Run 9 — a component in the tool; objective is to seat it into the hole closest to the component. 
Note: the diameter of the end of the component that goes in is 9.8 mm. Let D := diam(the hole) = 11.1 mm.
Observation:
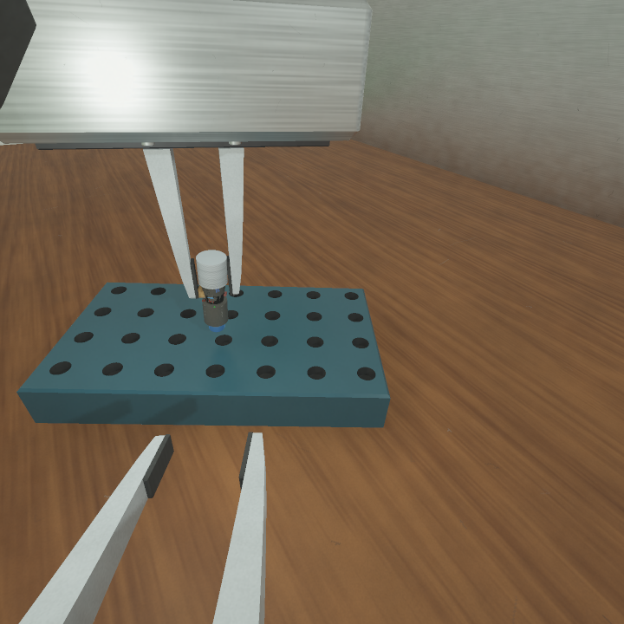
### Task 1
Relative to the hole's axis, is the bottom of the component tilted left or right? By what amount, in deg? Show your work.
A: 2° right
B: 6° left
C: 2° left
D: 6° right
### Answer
Bottom at (216, 327)
50 mm back along its center line: (211, 257)
If it were straight, that would be at (207, 254)
The difference has a component of 4.0 px right
At about 1.89 px/mm, that's 4.0 / 1.89 = 2.1 mm
Its rear end leans asin(2.1 / 50) = 2° that way, so its bottom points left
Answer: C

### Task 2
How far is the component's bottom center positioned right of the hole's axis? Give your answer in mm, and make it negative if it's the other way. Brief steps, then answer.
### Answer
Bottom at (216, 327), hole at (223, 340)
Gap along the axis ≈ 10.2 mm
Pushed straight in, it lands at (218, 339)
Its miss has a component of 5.1 px left
Scale that way ≈ 1.6 px/mm
Offset = 5.1 / 1.6 = 3.2 mm
Answer: -3.2

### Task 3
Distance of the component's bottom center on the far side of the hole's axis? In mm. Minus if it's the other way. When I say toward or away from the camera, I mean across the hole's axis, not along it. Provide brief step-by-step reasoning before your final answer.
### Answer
Bottom at (216, 327), hole at (223, 340)
Gap along the axis ≈ 10.2 mm
Pushed straight in, it lands at (218, 339)
Its miss has a component of 1.0 px away from the camera
Scale that way ≈ 0.98 px/mm
Offset = 1.0 / 0.98 = 1.0 mm
Answer: 1.0

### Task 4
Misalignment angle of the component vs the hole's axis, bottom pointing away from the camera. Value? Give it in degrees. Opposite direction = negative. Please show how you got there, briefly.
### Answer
If it were straight, the component would be seen about 53° from end-on
It's seen about 49° from end-on
Its rear end leans 53 - 49 = 4° toward the camera, so its bottom points away from the camera
Answer: 4

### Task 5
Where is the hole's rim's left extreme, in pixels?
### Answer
(214, 341)

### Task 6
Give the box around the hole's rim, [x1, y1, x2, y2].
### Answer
[214, 334, 232, 345]

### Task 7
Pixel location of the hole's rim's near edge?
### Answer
(224, 345)

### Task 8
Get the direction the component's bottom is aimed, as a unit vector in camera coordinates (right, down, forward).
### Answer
[-0.09, 0.78, 0.62]

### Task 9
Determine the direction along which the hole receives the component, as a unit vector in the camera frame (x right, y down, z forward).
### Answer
[-0.04, 0.81, 0.59]
